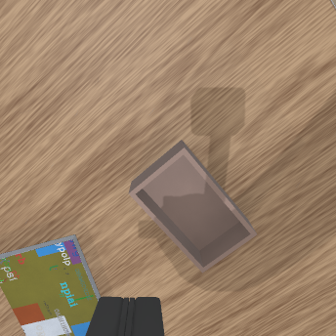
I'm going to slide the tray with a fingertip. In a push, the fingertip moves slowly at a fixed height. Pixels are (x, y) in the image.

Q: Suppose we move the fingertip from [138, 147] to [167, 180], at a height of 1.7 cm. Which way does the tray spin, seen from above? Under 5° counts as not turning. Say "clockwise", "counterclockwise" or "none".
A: none
